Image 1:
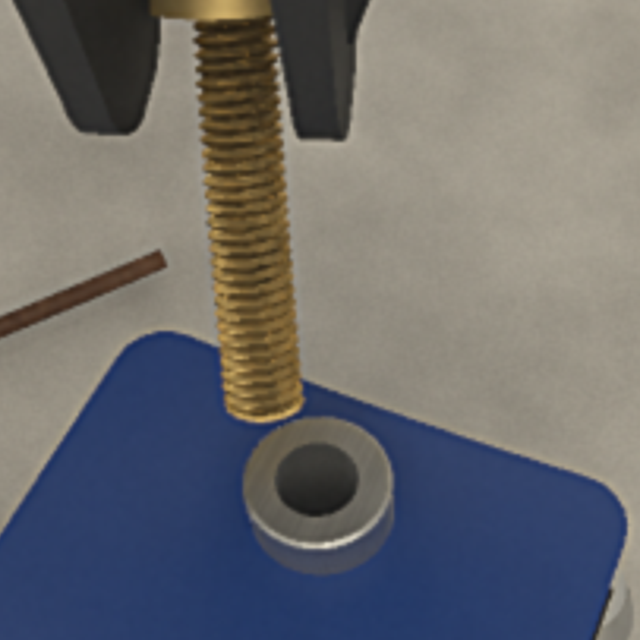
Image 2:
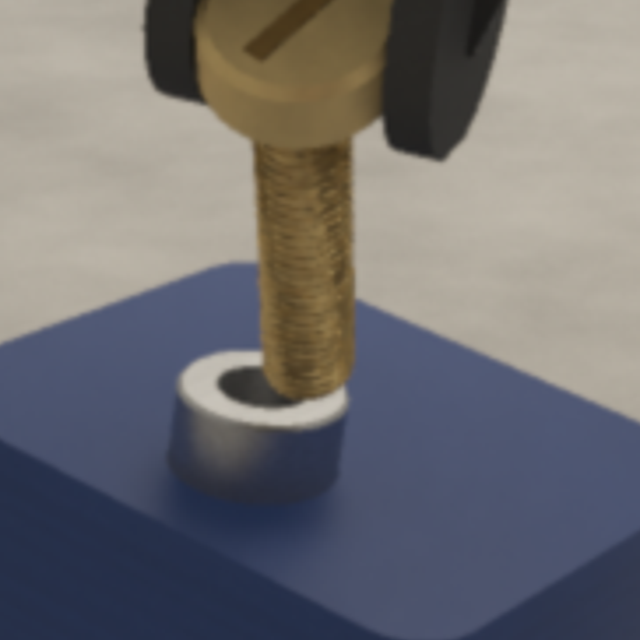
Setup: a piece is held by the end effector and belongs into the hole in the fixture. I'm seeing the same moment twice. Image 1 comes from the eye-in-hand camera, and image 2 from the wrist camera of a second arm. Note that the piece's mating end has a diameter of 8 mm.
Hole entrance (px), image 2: (264, 387)
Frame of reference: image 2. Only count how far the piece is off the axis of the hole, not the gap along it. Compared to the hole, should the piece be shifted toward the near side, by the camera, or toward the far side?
Toward the far side, 6 mm.
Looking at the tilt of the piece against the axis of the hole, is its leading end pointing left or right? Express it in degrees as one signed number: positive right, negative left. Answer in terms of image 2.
6
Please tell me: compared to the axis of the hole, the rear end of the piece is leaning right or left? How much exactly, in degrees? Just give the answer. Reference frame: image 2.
6 degrees left
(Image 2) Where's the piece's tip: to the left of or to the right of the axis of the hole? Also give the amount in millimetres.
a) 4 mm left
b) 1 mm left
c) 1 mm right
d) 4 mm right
d
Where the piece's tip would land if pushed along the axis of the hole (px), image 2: (300, 424)
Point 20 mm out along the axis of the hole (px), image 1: (299, 376)
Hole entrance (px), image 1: (316, 479)
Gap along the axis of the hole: 6 mm
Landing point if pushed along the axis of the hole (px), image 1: (270, 432)
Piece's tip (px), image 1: (264, 405)
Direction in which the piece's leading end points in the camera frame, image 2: [-0.06, 0.72, 0.69]
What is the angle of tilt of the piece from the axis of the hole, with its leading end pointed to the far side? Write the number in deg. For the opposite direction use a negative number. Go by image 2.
33
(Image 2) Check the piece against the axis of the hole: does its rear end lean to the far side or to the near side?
Near side
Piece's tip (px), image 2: (309, 363)
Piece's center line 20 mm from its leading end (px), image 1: (247, 214)
